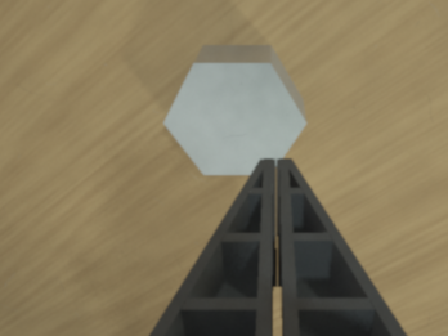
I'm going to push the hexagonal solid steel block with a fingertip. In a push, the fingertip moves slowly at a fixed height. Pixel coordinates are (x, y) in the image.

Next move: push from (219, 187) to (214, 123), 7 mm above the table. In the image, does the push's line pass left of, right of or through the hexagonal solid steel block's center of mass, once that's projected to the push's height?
Left of it

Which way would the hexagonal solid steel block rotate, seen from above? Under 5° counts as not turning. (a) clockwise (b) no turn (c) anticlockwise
a
